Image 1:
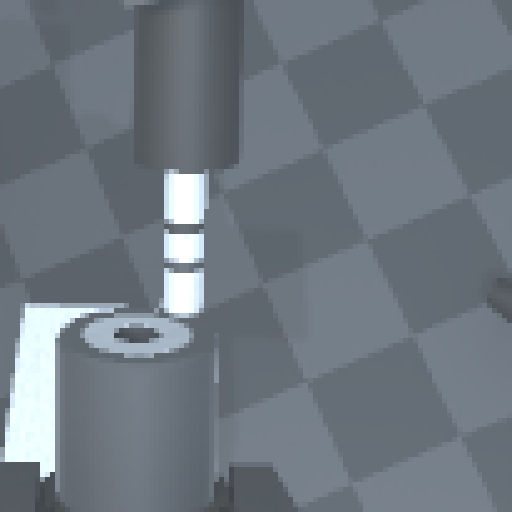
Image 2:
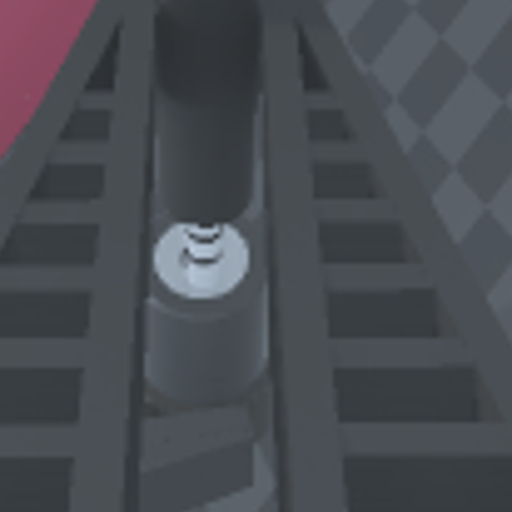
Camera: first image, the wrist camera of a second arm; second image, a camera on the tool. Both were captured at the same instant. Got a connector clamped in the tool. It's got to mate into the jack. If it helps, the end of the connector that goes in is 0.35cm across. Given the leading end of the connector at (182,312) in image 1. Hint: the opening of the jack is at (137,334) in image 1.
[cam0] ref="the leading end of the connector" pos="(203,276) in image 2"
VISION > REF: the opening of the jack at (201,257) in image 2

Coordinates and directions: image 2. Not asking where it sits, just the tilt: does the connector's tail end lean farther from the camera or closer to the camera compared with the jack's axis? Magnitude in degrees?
0 deg
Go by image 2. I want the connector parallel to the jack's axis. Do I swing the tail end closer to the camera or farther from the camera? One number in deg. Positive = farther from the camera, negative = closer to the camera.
0
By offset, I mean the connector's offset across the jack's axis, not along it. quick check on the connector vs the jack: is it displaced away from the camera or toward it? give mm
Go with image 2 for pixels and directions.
toward the camera, 4.0 mm
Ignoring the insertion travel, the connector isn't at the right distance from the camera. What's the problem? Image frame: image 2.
It's too close to the camera.
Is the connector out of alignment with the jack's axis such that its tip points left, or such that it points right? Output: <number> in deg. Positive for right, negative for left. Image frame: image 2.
-1
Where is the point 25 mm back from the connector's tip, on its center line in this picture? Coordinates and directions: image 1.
(188,33)
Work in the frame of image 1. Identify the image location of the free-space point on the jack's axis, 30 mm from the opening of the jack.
(141,0)
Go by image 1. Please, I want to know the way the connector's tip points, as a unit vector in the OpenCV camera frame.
[-0.02, 0.96, 0.27]
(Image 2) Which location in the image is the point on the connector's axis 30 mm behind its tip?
(208,75)
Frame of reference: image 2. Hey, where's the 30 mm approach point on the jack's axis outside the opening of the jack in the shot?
(201,59)
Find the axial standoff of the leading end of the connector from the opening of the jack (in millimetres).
2.3 mm
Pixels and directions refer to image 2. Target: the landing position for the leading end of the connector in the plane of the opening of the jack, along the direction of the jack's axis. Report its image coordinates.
(203,290)
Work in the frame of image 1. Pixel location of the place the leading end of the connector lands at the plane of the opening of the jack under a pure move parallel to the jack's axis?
(182,337)
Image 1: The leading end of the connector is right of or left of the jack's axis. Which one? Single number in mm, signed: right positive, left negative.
4.0
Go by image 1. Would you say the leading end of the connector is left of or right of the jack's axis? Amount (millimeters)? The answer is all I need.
Right, 4.0 mm
